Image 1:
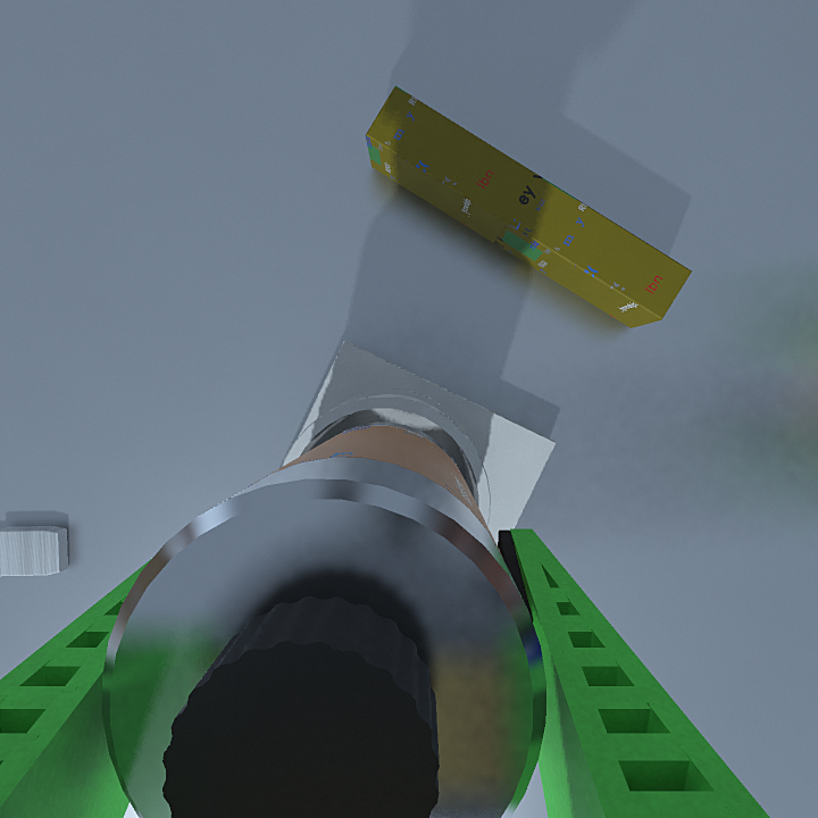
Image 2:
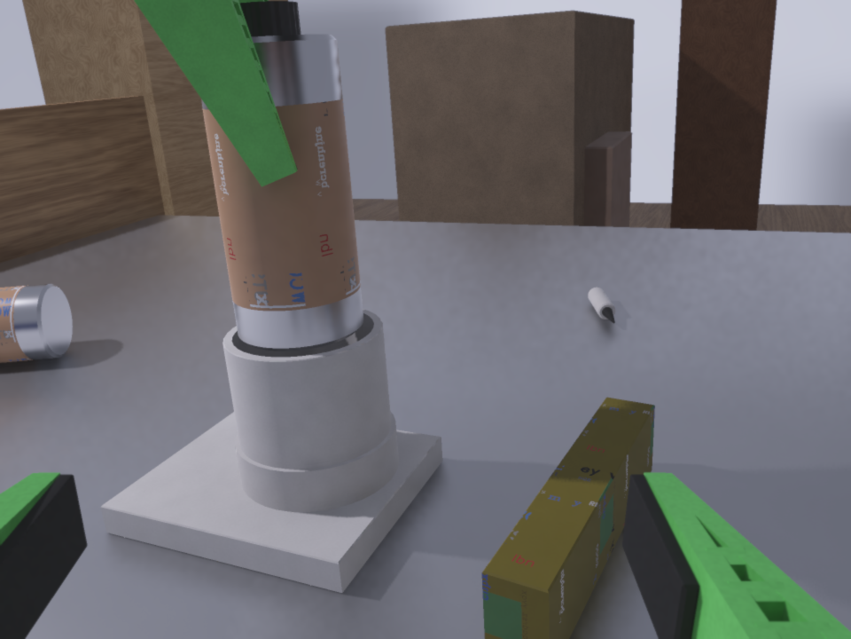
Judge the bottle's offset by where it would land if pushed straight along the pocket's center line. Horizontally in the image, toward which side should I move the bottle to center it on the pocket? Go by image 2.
The right.
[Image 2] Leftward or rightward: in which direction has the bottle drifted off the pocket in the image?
Leftward
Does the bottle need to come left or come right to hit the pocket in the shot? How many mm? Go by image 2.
Right, 0.7 mm
